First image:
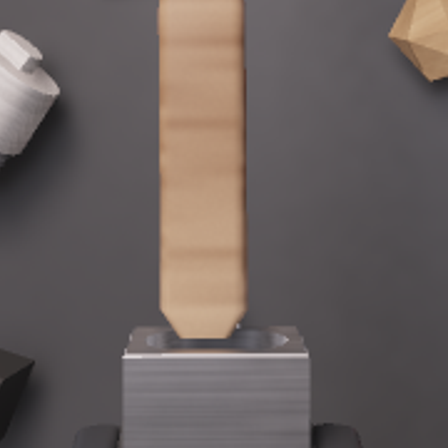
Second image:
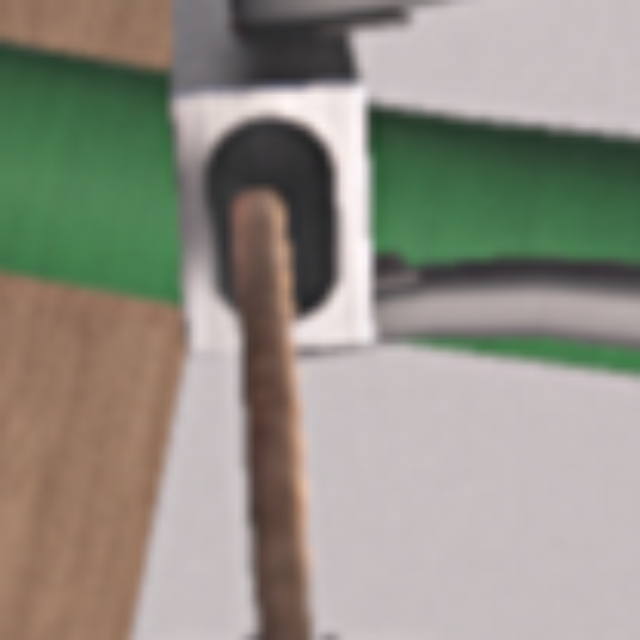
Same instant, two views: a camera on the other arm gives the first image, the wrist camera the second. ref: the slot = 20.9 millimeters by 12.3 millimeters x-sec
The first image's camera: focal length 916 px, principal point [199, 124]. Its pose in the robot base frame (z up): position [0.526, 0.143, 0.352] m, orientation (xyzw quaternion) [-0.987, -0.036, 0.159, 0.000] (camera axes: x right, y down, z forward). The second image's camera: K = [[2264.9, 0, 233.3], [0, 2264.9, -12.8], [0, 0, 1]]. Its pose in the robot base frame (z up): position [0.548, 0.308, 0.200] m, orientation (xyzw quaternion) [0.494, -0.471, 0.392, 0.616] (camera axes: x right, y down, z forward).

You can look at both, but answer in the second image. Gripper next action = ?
It's lined up and straight, so slide it straight in.
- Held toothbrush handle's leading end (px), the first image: [204, 336]
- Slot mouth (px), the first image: [215, 339]
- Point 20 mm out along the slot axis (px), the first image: [214, 203]
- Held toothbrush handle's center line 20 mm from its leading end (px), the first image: [203, 201]
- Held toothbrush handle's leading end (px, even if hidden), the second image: [258, 240]
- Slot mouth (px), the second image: [273, 222]
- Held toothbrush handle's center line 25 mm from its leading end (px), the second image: [266, 360]
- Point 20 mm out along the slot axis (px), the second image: [281, 314]
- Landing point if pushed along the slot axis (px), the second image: [258, 239]
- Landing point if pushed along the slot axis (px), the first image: [204, 337]
